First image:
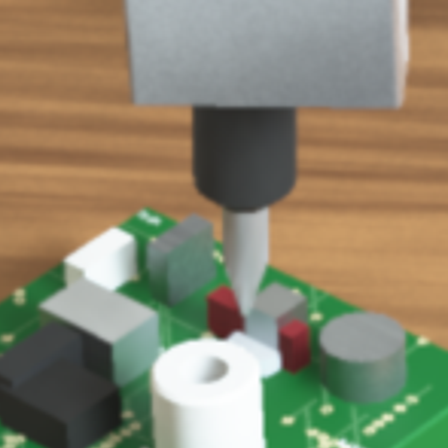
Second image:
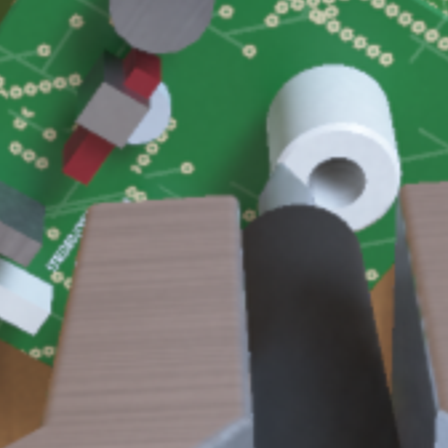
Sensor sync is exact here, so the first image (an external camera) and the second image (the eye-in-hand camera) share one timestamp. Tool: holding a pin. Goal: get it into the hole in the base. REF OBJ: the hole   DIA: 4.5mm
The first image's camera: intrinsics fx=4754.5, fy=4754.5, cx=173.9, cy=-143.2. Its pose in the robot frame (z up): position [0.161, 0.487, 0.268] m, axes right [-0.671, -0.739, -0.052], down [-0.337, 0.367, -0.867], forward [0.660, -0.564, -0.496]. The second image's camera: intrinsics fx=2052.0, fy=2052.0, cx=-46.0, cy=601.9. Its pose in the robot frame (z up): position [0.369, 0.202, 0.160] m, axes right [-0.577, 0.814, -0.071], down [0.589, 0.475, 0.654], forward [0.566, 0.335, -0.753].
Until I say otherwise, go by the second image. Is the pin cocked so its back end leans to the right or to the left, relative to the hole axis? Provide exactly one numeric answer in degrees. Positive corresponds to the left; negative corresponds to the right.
-1
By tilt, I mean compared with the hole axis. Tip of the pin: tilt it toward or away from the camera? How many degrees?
Toward, 2°
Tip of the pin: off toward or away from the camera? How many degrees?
Away, 2°
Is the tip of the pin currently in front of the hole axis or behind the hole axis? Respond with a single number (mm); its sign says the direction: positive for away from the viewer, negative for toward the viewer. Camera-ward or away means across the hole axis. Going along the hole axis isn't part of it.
-3.8
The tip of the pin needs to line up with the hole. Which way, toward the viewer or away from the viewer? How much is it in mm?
away, 3.8 mm
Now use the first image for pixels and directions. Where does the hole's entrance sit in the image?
(204, 369)
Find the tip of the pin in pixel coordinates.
(245, 314)
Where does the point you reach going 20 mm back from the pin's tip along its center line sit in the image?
(244, 128)
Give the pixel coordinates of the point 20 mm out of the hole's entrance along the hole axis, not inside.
(193, 181)
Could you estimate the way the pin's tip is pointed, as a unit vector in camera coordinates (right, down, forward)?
[0.01, 0.86, 0.52]
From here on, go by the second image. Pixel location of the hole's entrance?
(336, 183)
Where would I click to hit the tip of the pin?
(280, 166)
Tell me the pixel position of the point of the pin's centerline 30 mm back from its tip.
(312, 382)
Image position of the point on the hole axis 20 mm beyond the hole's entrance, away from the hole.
(356, 327)
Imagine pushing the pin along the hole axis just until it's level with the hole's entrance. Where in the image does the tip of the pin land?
(278, 146)
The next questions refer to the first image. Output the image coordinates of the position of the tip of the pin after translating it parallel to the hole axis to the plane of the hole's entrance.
(247, 341)
